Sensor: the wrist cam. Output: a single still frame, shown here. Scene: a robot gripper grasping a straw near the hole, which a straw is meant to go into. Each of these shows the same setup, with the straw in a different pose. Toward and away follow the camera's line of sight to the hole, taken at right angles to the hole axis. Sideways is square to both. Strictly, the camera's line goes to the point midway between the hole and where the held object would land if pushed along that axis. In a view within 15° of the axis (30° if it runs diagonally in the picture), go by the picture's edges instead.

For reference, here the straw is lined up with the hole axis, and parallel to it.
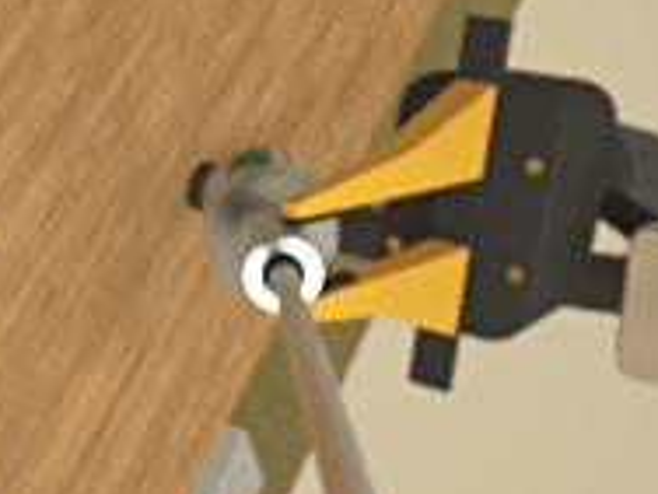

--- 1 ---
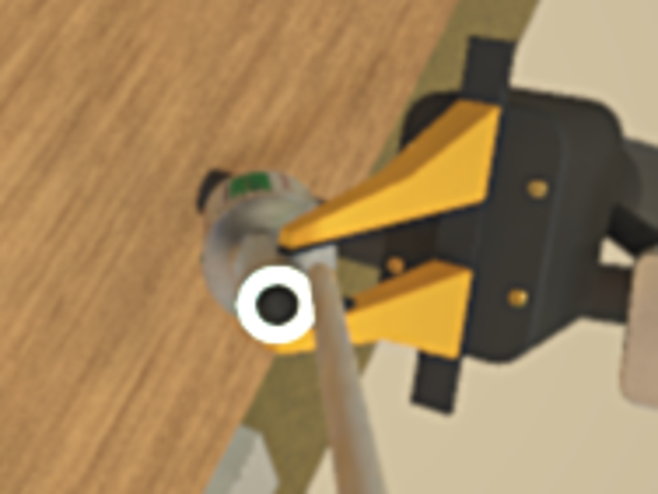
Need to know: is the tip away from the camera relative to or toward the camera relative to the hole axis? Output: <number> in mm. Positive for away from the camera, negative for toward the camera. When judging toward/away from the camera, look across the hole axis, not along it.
-3.6
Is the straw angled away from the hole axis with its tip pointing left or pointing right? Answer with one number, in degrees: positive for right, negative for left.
3
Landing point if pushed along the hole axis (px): [319, 277]
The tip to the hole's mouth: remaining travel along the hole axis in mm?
Unclear from this far: about 0 to 5 mm. A closer look would settle it.

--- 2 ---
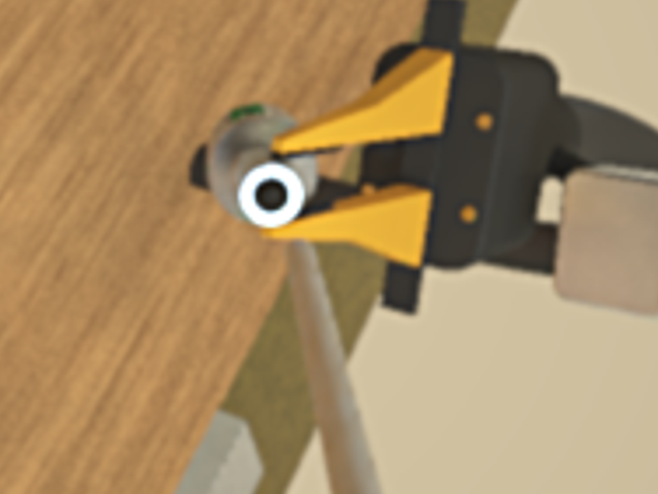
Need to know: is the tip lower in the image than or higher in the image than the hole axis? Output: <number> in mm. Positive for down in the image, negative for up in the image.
-1.8
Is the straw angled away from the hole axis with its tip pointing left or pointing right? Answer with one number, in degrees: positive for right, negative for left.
1
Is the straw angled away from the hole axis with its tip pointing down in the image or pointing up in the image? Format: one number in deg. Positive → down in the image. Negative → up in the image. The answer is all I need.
-3
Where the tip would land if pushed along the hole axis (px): [275, 189]
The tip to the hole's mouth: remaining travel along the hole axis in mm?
Unclear when looking along the axis: about 43 to 75 mm. A look from the side would settle it.

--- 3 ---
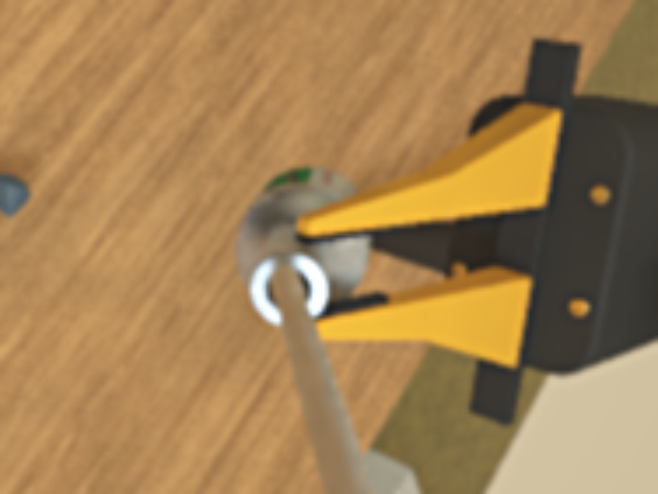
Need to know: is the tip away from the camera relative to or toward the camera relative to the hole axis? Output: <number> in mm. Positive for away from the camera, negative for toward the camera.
-3.5
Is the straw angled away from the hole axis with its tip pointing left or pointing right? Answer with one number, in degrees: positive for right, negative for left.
-10
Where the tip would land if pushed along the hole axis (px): [286, 273]
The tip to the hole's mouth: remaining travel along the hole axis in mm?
Unclear from this far: about 0 to 10 mm. A closer look would settle it.

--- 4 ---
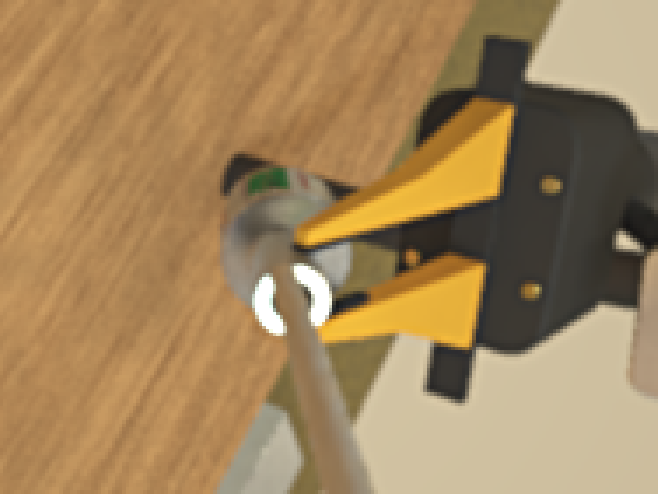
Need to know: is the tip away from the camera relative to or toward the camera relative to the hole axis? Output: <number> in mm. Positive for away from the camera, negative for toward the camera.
-9.0
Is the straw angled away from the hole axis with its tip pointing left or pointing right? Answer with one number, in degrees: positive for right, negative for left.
-2
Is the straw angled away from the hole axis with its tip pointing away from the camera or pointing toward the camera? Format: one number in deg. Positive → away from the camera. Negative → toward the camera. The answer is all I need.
1
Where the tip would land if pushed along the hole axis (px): [282, 264]
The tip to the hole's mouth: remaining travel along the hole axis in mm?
Unclear from this far: about 0 to 16 mm. A closer look would settle it.

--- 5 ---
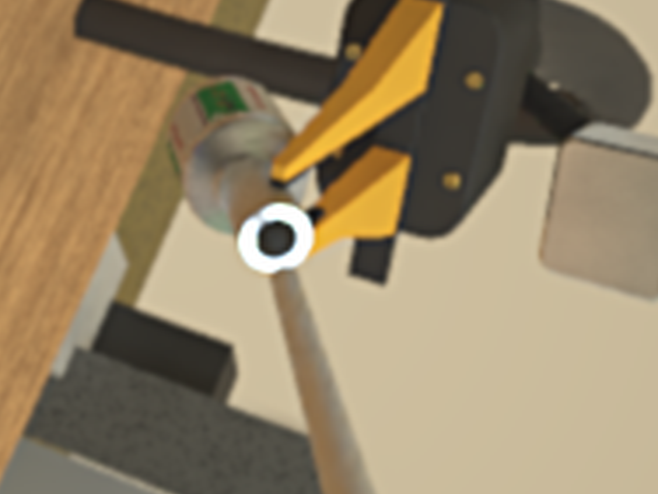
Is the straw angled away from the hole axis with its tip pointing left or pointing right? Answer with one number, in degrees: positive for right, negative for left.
2
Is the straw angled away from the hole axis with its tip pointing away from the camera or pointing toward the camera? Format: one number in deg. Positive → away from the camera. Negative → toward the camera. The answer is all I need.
14
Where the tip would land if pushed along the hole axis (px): [267, 241]
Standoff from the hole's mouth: 19.0 mm

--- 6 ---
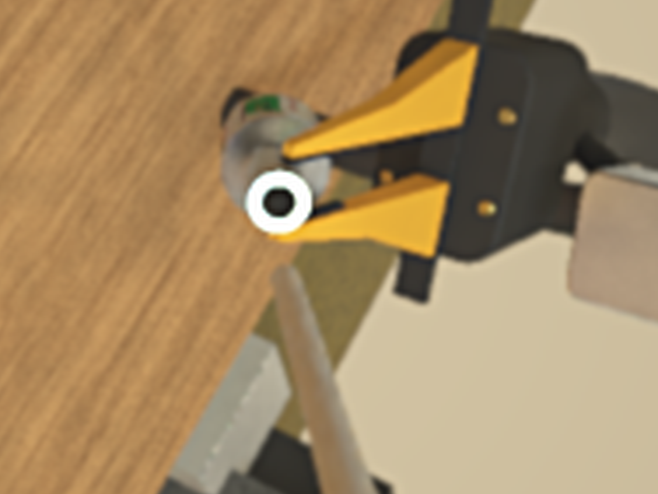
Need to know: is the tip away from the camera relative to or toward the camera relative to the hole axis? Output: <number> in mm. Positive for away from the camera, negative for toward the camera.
-3.0
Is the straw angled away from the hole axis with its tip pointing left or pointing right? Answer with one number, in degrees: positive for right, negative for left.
-3
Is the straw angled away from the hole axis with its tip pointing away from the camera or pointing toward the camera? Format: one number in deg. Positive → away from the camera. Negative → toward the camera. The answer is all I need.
4
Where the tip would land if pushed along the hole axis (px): [275, 192]
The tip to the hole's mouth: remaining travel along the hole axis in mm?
Unclear from this far: about 43 to 75 mm. A closer look would settle it.

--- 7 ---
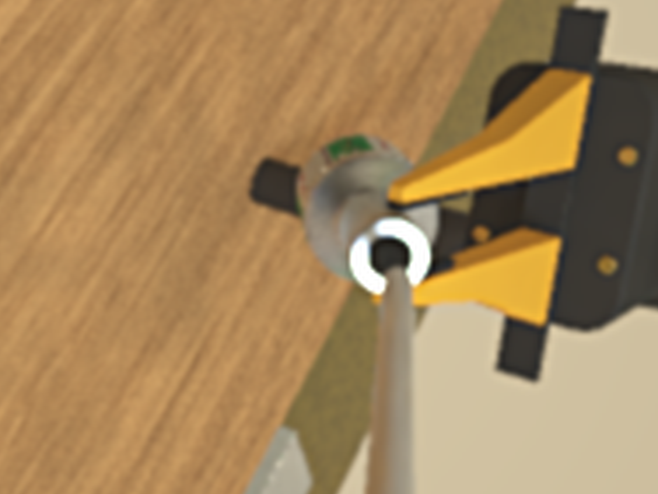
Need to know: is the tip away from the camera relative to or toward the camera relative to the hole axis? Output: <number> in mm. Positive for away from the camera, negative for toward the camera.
2.9
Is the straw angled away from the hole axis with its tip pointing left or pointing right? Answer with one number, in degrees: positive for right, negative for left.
8
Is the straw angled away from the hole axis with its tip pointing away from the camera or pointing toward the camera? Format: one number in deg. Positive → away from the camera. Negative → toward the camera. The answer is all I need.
4
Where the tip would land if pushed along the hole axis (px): [391, 270]
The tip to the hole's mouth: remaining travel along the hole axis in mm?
Unclear from this far: about 0 to 15 mm. A closer look would settle it.
